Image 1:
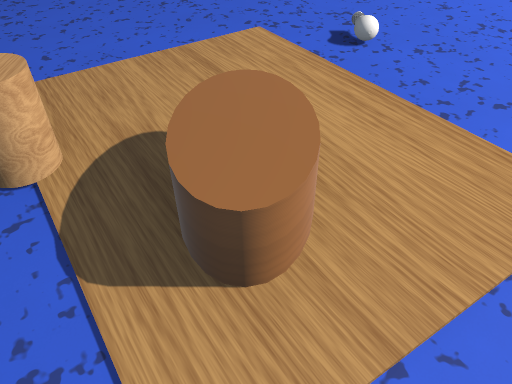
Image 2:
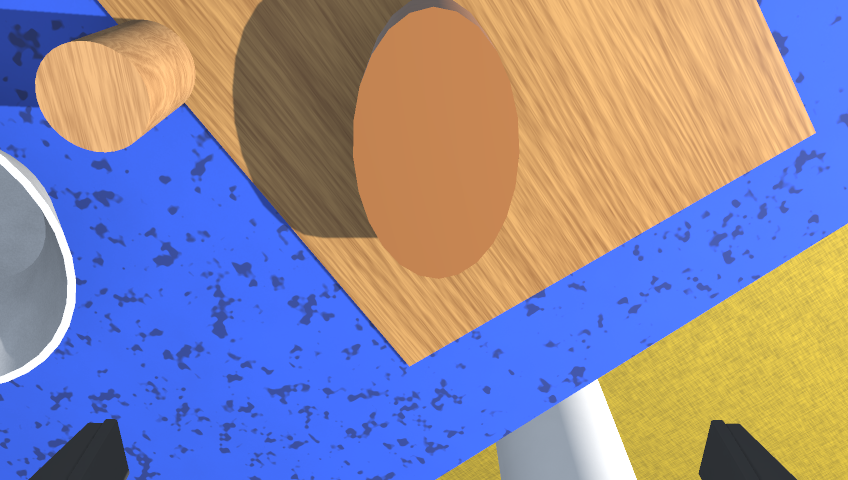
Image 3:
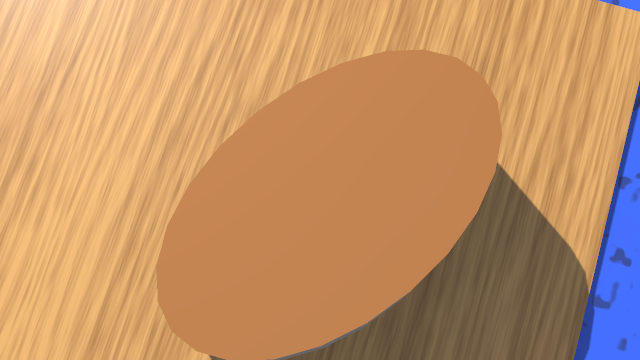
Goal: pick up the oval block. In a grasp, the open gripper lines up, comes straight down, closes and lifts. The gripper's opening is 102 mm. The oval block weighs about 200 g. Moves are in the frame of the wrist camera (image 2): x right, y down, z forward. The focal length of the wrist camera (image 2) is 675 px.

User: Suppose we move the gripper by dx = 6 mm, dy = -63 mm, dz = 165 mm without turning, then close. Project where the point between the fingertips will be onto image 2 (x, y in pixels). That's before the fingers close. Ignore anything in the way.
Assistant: (435, 177)

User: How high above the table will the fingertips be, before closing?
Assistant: 22 mm

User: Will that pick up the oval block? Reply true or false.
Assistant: true

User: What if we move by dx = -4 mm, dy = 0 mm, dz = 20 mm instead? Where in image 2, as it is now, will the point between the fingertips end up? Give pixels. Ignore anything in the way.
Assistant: (398, 415)

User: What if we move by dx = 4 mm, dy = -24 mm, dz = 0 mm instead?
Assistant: (437, 311)
